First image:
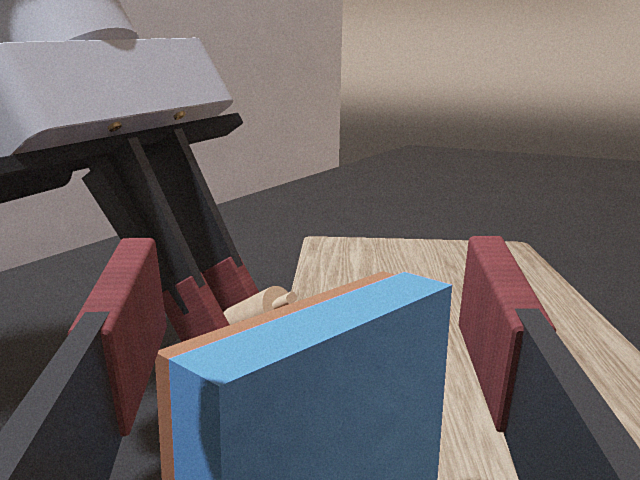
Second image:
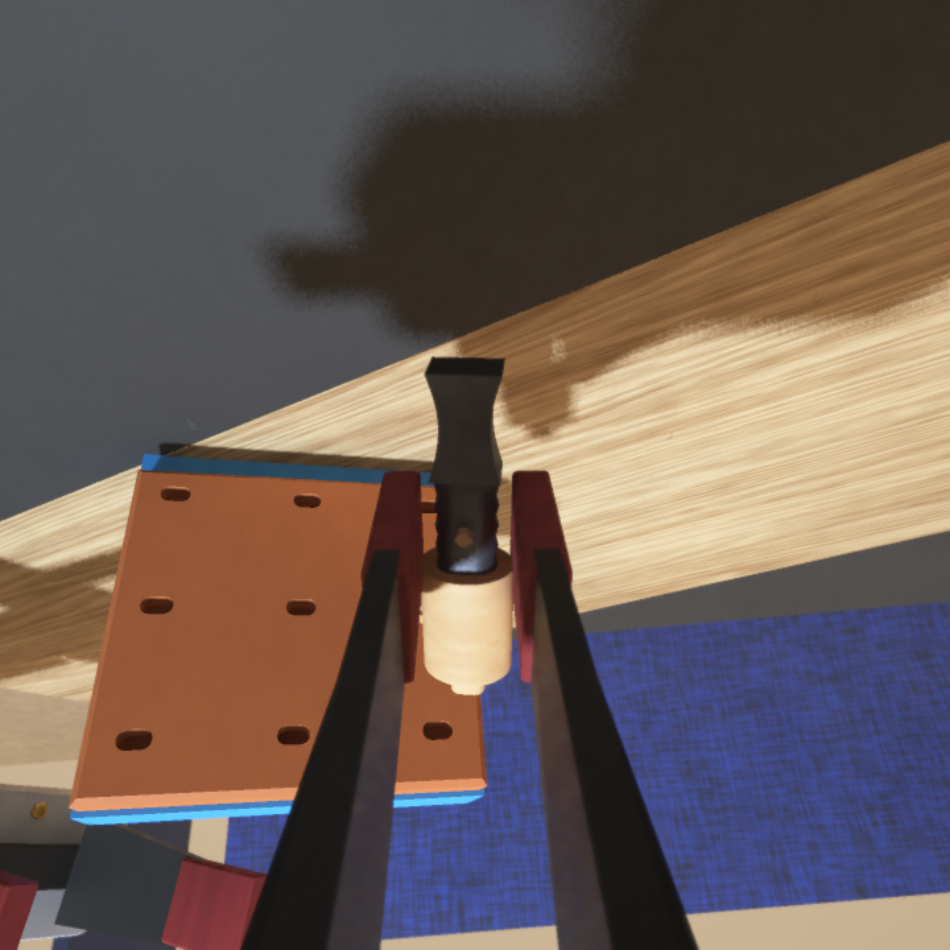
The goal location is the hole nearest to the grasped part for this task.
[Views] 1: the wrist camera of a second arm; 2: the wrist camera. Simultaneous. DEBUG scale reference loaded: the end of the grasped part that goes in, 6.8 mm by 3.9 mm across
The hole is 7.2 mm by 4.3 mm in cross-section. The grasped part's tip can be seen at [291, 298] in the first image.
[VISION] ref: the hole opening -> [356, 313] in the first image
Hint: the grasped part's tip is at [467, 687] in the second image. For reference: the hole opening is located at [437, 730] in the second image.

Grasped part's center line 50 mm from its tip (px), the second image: [466, 466]
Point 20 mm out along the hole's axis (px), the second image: [456, 712]
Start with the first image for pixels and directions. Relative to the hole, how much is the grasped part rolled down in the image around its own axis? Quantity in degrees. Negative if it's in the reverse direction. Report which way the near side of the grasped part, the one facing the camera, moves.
13
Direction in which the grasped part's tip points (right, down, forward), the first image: [0.73, -0.39, -0.56]
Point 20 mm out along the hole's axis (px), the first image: [311, 298]
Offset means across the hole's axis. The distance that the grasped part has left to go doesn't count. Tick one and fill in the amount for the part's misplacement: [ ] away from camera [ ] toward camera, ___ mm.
Away from camera, 1.4 mm
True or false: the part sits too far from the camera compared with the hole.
True
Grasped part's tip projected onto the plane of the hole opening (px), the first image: [356, 321]
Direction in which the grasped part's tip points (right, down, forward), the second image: [0.00, 0.89, 0.46]
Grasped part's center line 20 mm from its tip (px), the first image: [254, 315]
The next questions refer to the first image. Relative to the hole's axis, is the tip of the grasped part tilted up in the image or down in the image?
Up
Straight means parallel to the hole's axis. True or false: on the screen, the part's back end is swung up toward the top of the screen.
False
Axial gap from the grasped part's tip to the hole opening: 30.2 mm
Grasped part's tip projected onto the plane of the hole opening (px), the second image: [438, 718]
